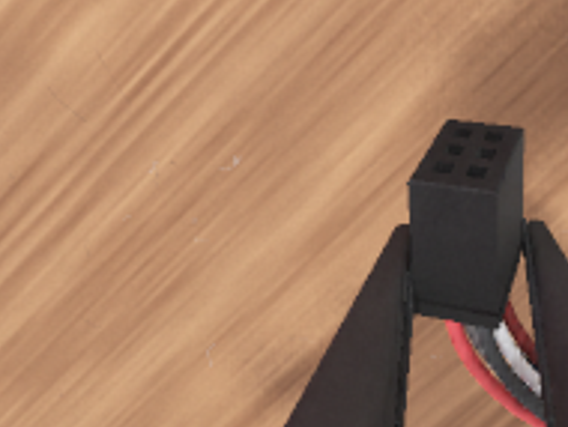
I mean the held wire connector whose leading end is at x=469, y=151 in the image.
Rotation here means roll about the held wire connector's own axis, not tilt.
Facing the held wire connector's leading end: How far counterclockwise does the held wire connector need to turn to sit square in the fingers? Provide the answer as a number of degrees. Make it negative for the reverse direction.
16

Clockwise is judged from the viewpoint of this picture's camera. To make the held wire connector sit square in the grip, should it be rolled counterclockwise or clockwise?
Counterclockwise

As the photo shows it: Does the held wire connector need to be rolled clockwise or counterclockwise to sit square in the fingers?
Counterclockwise

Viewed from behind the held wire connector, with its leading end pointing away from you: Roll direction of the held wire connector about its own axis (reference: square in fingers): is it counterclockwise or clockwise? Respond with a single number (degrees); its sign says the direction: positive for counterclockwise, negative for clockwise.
16
